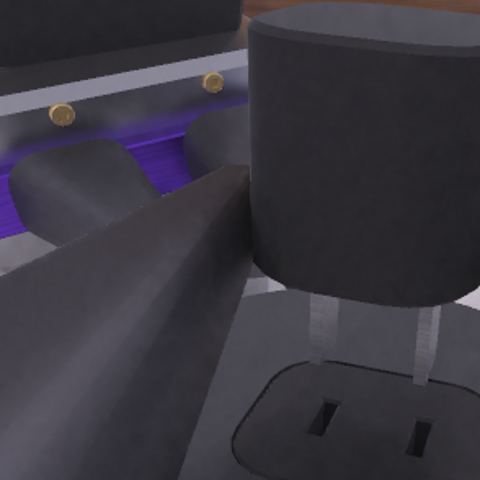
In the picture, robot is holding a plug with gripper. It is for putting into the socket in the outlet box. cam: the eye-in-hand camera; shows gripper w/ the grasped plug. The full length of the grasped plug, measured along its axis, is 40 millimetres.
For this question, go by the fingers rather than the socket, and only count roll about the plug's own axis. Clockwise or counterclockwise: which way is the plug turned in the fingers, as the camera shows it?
clockwise

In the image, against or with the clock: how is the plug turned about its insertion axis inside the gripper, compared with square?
with the clock
